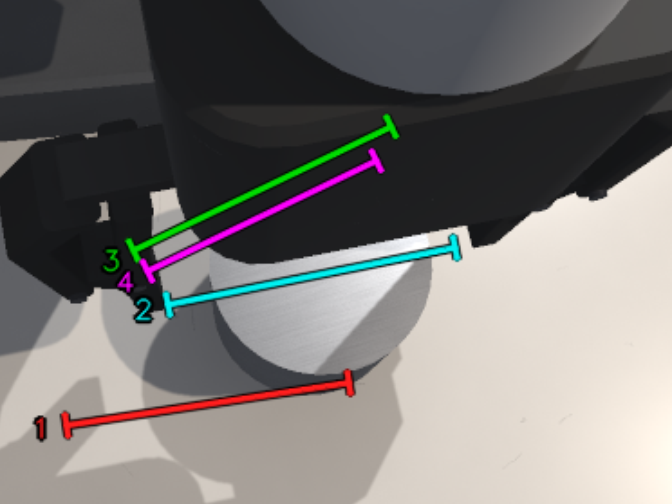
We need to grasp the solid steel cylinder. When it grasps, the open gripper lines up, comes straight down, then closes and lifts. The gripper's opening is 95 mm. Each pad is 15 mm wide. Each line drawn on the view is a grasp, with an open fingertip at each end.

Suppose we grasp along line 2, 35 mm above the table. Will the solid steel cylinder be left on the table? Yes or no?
No
